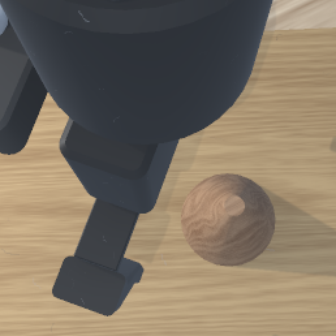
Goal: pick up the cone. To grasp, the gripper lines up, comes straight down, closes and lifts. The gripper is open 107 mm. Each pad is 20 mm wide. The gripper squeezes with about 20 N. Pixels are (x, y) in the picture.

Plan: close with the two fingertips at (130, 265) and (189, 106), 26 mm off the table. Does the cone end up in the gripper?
No.
